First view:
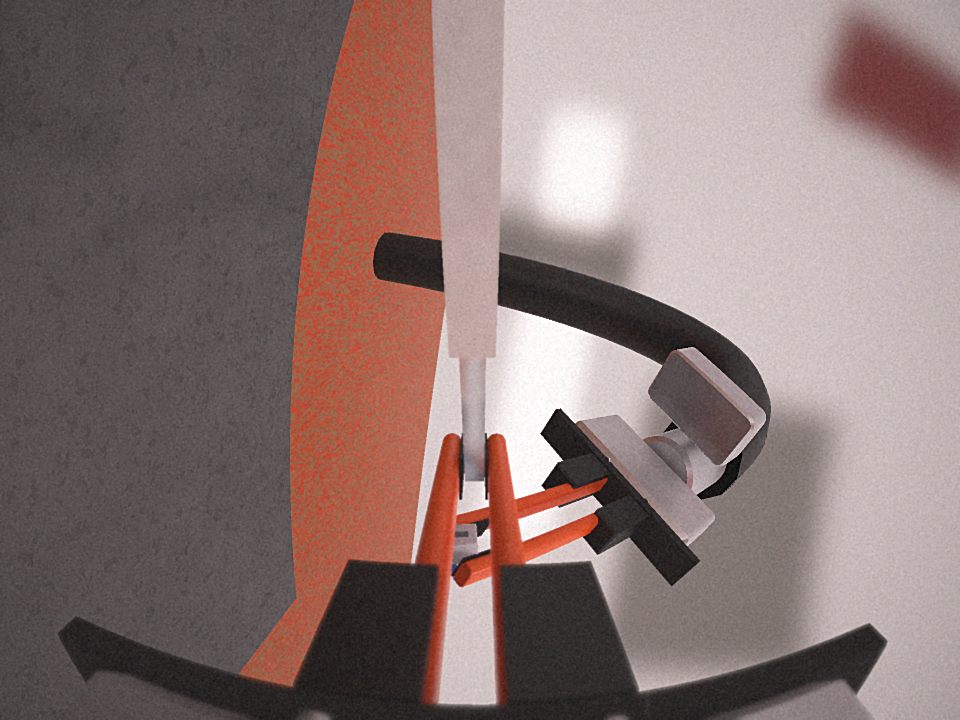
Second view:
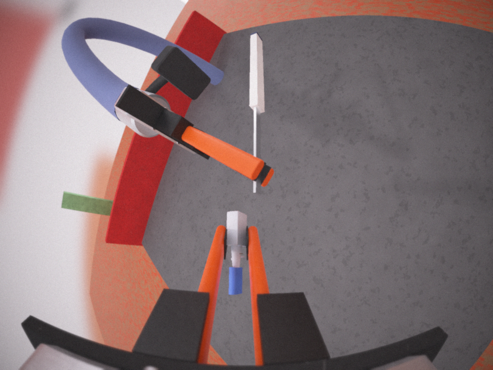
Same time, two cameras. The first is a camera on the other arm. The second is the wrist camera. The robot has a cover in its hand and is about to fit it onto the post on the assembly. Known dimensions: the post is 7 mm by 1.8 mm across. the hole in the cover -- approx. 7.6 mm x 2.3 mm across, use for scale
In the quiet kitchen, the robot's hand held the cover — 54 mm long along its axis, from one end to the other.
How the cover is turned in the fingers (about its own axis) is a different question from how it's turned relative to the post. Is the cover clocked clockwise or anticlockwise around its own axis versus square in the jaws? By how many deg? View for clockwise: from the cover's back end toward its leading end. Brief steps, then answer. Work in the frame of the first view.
Across its leading end, its midline runs from (439, 535) to (476, 533)
Square in the fingers, that would run from (441, 543) to (474, 525)
So it's rolled about 28° anticlockwise
Answer: 28° anticlockwise

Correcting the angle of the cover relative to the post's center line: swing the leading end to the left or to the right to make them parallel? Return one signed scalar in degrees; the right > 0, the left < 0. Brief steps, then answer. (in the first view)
Leading end at (458, 534)
20 mm back along its center line: (461, 552)
If it were straight, that would be at (460, 553)
The difference has a component of 1.3 px to the right
At about 2.48 px/mm, that's 1.3 / 2.48 = 0.5 mm
Its back end leans asin(0.5 / 20) = 1° that way, so its leading end points to the left
Answer: 1

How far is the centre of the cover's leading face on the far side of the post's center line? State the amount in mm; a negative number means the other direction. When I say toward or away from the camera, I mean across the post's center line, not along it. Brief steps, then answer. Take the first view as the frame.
The first view: leading end at (458, 534), post at (474, 479)
The second view: leading end at (237, 213), post at (257, 193)
Let g be the gap along the axis, d the offset away from the first view's camera, and s the offset to the right in the first view
s ≈ -7.2 mm
In the first view it looks 20.5 mm out along the axis: 0.51 g - 0.86 d - 0.04 s = 20.5
In the second view it looks 13.2 mm out along the axis: 0.96 g - 0.11 d - 0.25 s = 13.2
Solving: g = 9.9 mm, d = -17.7 mm
Answer: -17.7

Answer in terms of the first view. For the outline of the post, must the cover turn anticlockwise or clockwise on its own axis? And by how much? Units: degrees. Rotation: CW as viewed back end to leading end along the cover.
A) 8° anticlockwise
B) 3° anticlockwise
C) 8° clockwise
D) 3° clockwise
B

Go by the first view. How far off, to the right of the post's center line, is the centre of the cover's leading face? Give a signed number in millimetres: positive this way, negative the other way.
-7.2

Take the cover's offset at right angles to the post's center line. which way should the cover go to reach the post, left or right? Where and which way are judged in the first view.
right
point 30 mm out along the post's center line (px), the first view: (475, 514)
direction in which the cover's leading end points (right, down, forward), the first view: [-0.02, -0.70, -0.71]
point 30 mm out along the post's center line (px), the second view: (256, 241)
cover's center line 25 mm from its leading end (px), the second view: (236, 250)
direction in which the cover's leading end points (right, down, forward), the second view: [0.01, -0.94, 0.34]
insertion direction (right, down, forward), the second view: [0.02, -0.95, 0.31]
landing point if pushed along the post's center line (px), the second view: (237, 199)
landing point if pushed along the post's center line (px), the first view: (456, 523)

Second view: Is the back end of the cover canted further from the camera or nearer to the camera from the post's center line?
nearer

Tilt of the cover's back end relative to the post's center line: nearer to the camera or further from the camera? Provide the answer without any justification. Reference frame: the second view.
nearer
